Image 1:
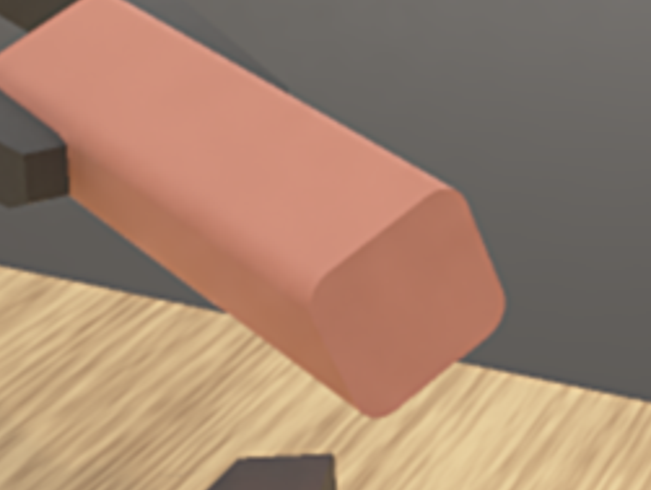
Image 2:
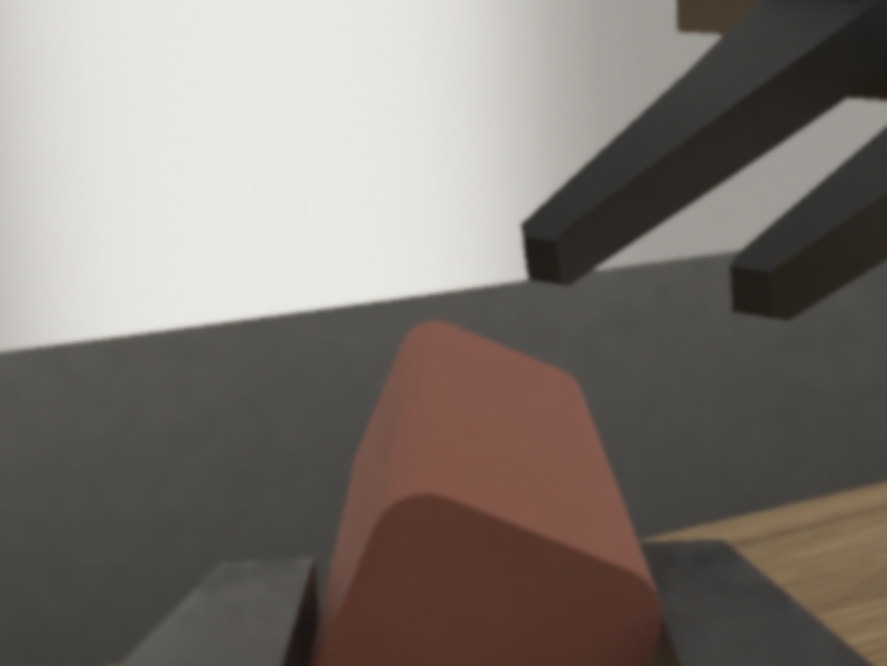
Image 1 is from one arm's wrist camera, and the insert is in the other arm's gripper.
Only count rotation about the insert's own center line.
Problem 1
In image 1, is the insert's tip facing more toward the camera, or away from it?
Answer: Toward
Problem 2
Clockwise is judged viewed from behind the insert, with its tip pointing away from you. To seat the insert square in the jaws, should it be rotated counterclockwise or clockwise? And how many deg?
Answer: Counterclockwise, 25 deg
